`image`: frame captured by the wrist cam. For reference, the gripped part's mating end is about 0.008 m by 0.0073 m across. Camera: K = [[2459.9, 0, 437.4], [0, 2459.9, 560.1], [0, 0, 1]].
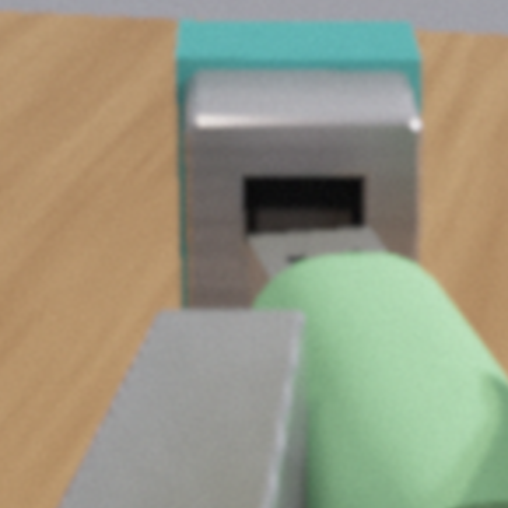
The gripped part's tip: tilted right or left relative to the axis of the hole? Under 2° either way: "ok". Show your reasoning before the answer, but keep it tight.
Tip at (309,285)
30 mm back along its center line: (413,459)
If it were straight, that would be at (325,458)
The difference has a component of 87.4 px right
At about 18.67 px/mm, that's 87.4 / 18.67 = 4.7 mm
Its tail end leans asin(4.7 / 30) = 9° that way, so its tip points left
So: left
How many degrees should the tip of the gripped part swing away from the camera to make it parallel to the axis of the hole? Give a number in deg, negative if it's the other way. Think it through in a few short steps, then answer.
Tip at (309,285)
30 mm back along its center line: (413,459)
If it were straight, that would be at (325,458)
The difference has a component of 10.8 px away from the camera
At about 17.32 px/mm, that's 10.8 / 17.32 = 0.6 mm
Its tail end leans asin(0.6 / 30) = 1° that way, so its tip points toward the camera
So: 1
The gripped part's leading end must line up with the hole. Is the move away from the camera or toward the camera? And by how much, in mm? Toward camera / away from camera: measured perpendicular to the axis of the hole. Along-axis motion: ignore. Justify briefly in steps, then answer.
Tip at (309,285), hole at (304,230)
Gap along the axis ≈ 12.8 mm
Pushed straight in, it lands at (304,228)
Its miss has a component of 1.4 px toward the camera
Scale that way ≈ 13.97 px/mm
Offset = 1.4 / 13.97 = 0.1 mm
So: 0.1 mm away
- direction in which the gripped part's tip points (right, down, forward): [-0.23, -0.41, 0.88]
